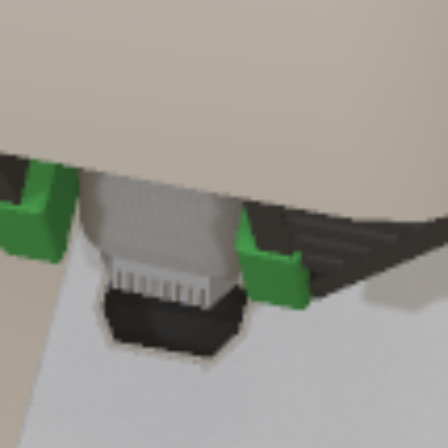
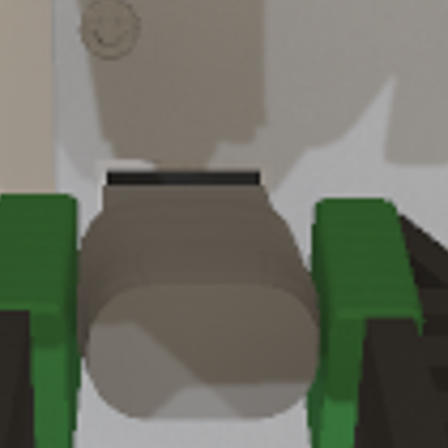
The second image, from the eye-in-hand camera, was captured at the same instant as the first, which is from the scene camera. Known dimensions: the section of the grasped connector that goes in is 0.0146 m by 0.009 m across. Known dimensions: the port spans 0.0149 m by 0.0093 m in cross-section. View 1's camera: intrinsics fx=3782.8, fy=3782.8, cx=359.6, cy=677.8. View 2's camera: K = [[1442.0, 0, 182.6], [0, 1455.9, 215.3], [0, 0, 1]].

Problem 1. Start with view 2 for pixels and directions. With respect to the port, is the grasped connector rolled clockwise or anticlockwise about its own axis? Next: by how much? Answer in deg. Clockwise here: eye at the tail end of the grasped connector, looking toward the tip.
Clockwise, 1°

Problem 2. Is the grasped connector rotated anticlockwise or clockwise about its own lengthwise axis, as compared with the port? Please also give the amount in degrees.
Clockwise, 1°

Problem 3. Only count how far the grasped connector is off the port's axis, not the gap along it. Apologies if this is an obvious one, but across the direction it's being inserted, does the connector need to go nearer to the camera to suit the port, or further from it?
further

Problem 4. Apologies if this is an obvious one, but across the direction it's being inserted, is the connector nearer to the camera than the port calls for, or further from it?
nearer

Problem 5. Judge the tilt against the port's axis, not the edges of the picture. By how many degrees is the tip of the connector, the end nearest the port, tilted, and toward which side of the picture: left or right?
3° to the left

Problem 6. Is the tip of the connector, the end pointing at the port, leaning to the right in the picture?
No
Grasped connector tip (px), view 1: (170, 262)
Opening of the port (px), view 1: (172, 312)
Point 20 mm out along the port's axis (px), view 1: (164, 212)
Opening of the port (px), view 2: (183, 216)
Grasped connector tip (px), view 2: (182, 232)
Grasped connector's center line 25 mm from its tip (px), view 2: (200, 335)
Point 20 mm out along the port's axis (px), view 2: (183, 286)
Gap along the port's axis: 8.5 mm
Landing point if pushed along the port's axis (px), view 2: (182, 205)
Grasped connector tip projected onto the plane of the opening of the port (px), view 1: (174, 304)
